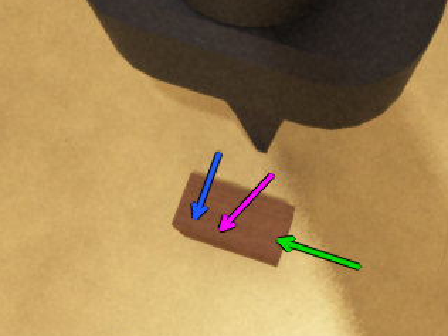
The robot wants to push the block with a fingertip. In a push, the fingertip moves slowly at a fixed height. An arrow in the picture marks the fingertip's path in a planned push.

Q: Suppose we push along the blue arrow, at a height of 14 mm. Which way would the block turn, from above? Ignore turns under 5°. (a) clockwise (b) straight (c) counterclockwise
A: c
